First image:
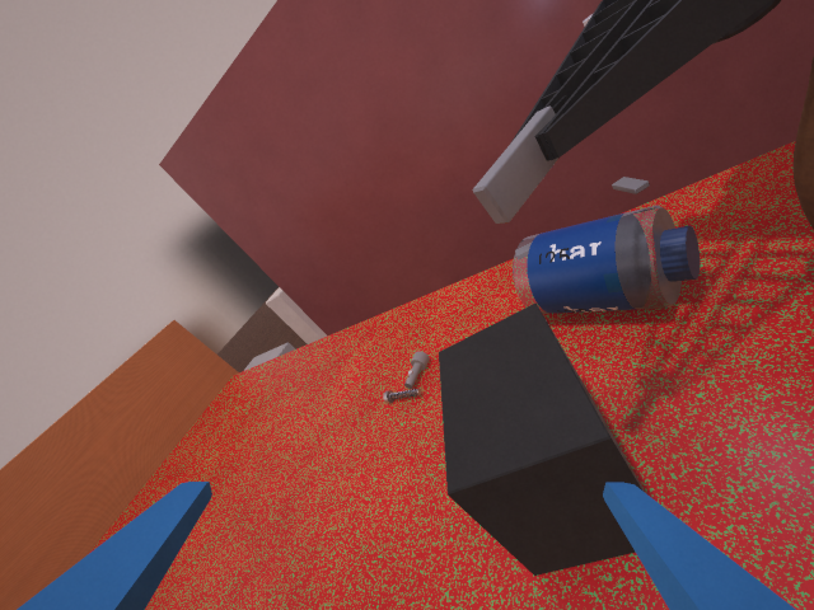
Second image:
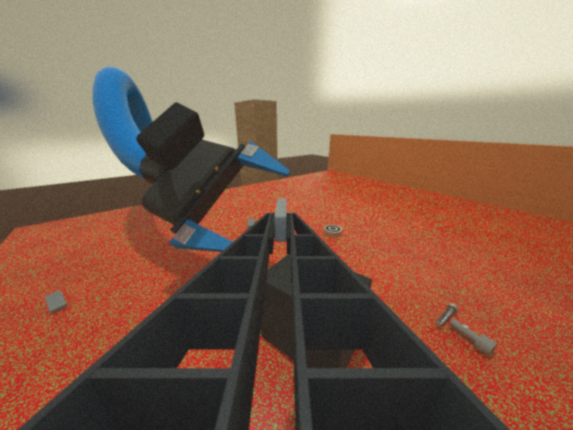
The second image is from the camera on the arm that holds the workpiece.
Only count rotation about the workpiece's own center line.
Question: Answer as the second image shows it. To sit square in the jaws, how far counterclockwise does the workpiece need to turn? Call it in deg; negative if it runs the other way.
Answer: 0
